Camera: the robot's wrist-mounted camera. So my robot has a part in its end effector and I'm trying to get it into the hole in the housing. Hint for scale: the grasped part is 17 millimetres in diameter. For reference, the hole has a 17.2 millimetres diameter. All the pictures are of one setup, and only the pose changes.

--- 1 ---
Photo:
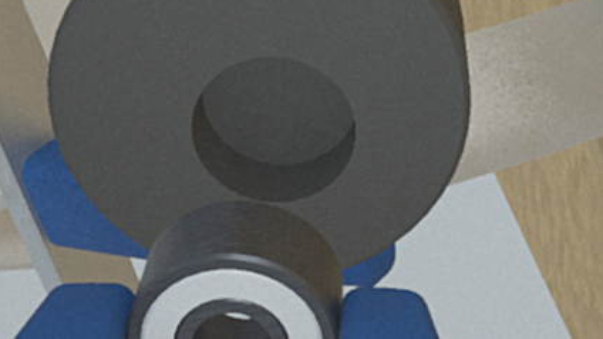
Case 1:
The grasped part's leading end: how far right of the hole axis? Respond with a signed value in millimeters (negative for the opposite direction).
0.0

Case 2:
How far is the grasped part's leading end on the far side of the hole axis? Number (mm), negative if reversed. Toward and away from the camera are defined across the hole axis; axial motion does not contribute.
0.0

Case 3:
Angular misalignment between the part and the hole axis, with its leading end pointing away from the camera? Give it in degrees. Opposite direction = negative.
0

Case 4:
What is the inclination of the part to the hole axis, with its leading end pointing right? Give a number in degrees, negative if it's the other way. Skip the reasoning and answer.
0

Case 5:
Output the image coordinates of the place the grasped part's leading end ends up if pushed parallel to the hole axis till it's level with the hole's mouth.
(273, 131)

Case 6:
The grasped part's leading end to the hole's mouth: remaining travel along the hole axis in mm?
26.8 mm

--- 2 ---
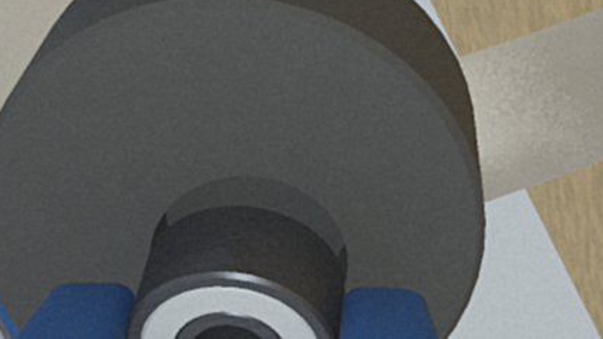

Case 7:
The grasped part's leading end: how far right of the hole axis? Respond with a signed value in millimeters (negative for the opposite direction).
0.0

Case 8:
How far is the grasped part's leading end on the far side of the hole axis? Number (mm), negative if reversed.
-0.1

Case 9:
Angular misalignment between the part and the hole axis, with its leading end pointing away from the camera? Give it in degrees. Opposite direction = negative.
-9

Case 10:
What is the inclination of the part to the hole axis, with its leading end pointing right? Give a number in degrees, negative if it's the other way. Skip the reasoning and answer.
1

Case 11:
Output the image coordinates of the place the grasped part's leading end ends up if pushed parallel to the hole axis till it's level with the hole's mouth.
(249, 261)

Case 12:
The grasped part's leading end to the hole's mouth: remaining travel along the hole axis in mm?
3.0 mm

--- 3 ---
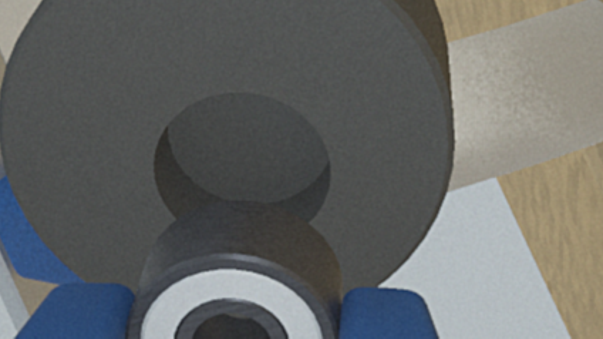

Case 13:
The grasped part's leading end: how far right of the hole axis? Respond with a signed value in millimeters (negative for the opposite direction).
2.2

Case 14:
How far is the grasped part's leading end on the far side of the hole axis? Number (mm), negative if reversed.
0.5

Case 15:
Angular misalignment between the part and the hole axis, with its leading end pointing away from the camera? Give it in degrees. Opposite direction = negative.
0

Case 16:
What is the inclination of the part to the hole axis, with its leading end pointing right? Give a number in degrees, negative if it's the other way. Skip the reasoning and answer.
0

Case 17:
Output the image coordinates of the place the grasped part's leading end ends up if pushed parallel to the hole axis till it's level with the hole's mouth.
(264, 180)

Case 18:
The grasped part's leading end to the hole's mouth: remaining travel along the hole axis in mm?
17.0 mm

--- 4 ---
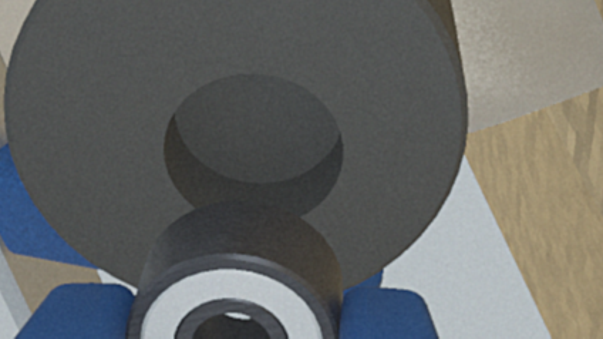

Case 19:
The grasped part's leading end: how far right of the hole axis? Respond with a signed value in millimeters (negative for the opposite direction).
0.7

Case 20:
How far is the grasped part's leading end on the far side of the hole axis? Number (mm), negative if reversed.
2.7

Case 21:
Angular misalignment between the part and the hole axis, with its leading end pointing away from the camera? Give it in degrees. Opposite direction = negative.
2

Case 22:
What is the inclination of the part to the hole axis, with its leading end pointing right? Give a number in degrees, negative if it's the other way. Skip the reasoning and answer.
2

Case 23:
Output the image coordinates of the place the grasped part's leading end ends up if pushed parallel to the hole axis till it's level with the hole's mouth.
(257, 177)

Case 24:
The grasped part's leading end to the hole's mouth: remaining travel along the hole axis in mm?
16.6 mm

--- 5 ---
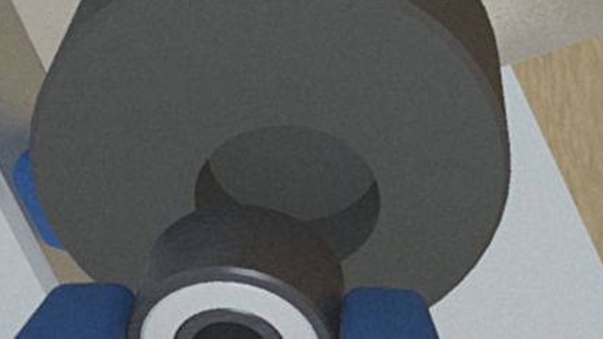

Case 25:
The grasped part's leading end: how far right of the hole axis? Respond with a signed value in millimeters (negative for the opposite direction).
-2.6

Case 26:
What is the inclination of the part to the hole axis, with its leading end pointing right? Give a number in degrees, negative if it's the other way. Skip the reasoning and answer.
3

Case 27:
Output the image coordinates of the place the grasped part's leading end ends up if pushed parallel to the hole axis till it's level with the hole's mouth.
(259, 200)

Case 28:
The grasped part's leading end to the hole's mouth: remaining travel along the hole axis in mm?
11.1 mm

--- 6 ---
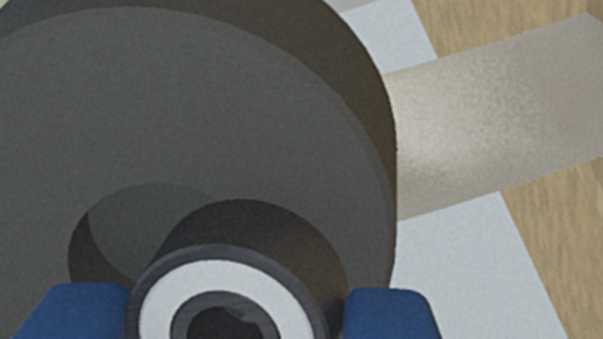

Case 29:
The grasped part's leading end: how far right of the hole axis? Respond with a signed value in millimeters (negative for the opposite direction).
7.8

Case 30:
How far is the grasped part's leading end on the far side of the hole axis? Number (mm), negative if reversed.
-3.3

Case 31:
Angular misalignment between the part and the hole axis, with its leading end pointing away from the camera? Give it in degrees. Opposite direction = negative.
2

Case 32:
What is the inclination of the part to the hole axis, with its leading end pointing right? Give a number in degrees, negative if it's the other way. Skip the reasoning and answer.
9

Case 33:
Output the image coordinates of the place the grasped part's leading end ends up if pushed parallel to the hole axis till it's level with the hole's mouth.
(258, 254)

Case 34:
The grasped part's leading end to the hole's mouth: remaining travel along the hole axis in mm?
5.0 mm

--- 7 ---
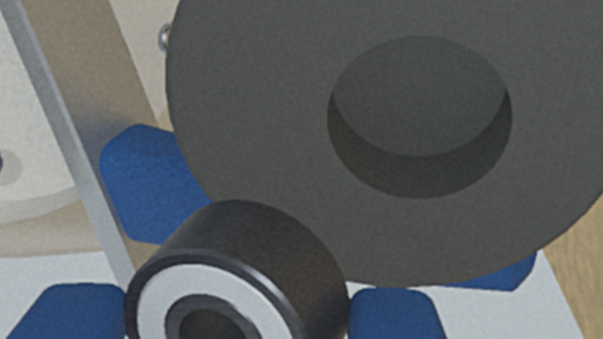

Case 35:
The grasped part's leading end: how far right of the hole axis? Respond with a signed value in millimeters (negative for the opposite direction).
-13.0

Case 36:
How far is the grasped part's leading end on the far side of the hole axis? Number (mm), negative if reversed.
9.5

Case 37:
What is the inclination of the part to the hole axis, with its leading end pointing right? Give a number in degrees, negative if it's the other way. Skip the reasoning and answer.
20

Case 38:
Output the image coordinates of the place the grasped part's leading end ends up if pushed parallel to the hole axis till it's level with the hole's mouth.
(274, 196)

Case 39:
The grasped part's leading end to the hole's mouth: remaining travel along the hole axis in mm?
14.1 mm

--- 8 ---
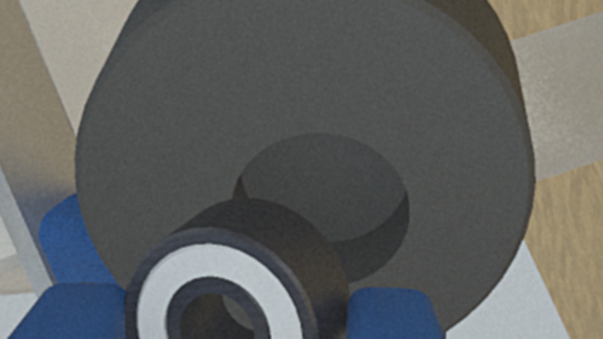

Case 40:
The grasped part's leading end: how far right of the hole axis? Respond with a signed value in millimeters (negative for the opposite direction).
-4.6

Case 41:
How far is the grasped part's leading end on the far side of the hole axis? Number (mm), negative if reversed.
-0.5

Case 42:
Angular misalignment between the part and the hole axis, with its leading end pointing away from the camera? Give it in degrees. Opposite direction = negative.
11

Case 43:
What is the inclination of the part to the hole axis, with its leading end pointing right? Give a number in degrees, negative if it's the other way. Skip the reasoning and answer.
19

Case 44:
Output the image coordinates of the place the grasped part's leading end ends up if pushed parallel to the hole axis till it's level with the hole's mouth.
(273, 200)

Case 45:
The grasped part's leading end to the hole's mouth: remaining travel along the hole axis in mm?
14.8 mm
